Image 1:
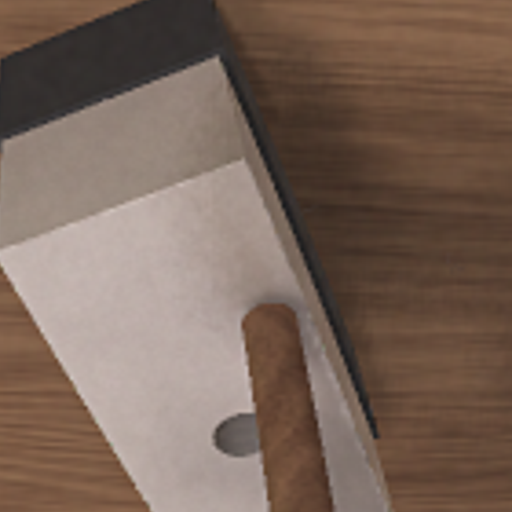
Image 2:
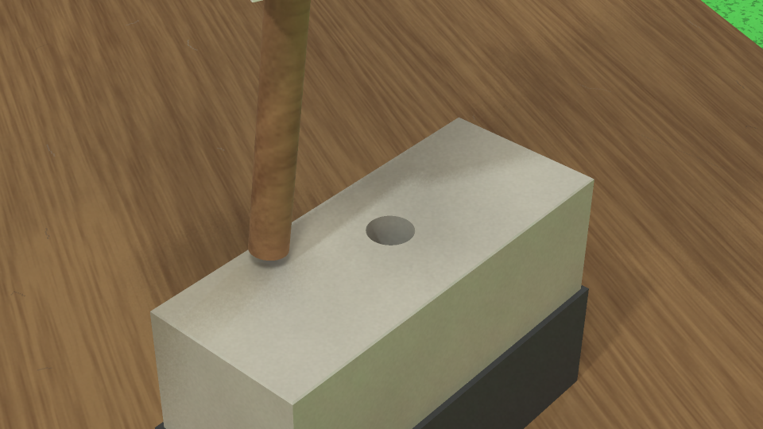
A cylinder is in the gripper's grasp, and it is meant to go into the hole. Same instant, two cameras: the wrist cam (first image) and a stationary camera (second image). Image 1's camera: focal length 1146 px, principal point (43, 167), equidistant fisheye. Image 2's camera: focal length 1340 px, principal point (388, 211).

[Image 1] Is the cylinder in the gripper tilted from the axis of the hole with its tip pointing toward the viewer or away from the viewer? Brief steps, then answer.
Tip at (269, 322)
20 mm back along its center line: (289, 435)
If it were straight, that would be at (291, 423)
The difference has a component of 11.7 px away from the viewer
At about 5.44 px/mm, that's 11.7 / 5.44 = 2.2 mm
Its back end leans asin(2.2 / 20) = 6° that way, so its tip points toward the viewer
Answer: toward
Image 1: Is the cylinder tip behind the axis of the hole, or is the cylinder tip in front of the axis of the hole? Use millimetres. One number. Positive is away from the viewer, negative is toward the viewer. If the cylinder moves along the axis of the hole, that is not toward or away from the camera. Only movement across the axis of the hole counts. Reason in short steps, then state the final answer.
Image 1: tip at (269, 322), hole at (243, 435)
Image 2: tip at (268, 248), hole at (390, 230)
Let g be the gap along the axis, d the offset away from image 1's camera, and s the offset to the right in image 1
s ≈ 6.7 mm
In image 1 it looks -14.8 mm out along the axis: 0.72 g + 0.69 d - 0.02 s = -14.8
In image 2 it looks -22.9 mm across the axis (right is positive): 0.78 d - 0.63 s = -22.9
Solving: g = 2.6 mm, d = -23.9 mm
Answer: -23.9
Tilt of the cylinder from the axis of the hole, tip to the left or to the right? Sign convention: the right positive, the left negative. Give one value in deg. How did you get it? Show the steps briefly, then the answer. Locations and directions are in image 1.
Tip at (269, 322)
20 mm back along its center line: (289, 435)
If it were straight, that would be at (291, 423)
The difference has a component of 4.0 px to the left
At about 7.93 px/mm, that's 4.0 / 7.93 = 0.5 mm
Its back end leans asin(0.5 / 20) = 1° that way, so its tip points to the right
Answer: 1
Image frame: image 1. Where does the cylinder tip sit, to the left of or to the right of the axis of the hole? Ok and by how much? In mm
right, 6.7 mm
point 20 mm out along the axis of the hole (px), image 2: (391, 144)
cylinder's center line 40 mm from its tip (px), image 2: (282, 58)
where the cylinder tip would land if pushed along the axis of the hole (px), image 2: (269, 259)
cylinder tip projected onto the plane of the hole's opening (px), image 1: (266, 310)
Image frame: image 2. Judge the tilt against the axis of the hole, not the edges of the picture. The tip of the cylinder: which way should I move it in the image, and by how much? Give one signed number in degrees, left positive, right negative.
-6°
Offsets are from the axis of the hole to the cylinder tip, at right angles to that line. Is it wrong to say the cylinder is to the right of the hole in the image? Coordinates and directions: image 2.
Yes
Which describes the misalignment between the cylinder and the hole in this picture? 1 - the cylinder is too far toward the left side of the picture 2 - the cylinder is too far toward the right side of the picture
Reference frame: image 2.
1
